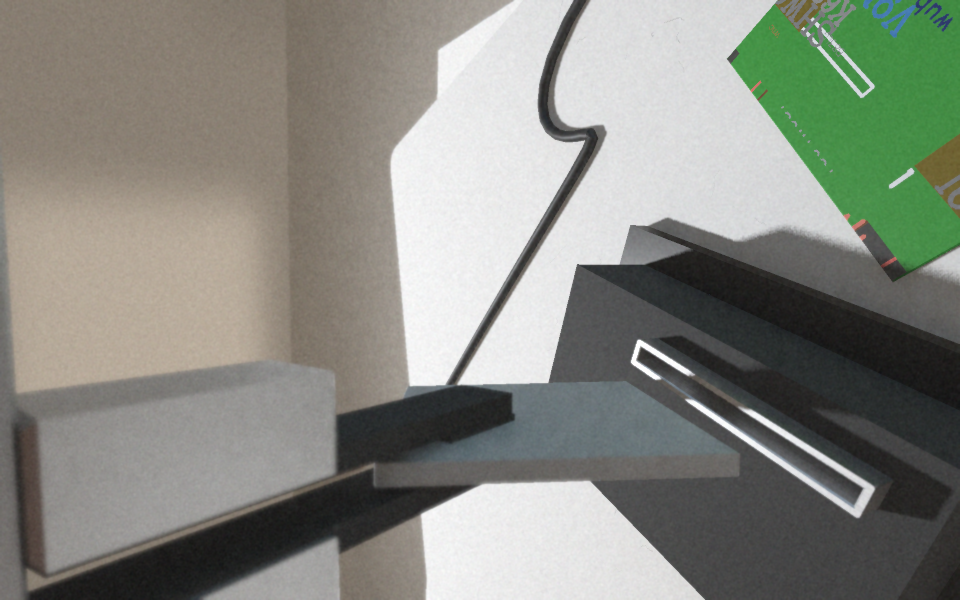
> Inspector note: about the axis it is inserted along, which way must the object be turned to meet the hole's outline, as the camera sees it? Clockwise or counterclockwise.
clockwise

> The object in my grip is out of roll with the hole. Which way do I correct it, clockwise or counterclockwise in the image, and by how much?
Clockwise, by 20°.

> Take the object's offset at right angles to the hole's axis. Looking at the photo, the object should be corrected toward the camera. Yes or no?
Yes

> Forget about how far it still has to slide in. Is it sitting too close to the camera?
No

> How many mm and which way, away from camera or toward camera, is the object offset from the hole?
2 mm away from the camera.

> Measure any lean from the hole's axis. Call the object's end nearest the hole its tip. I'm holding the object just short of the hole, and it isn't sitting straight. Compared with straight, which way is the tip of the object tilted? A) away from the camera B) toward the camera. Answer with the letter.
B

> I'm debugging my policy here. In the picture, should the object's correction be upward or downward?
Downward

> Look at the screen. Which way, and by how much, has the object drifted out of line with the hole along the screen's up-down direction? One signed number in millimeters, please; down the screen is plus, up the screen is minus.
-2 mm

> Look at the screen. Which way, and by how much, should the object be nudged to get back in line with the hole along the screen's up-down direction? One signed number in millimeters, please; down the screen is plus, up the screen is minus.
+2 mm

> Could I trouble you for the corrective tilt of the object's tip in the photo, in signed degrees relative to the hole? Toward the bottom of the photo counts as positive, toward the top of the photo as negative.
-10°

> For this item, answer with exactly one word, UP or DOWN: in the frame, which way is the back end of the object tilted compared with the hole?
UP
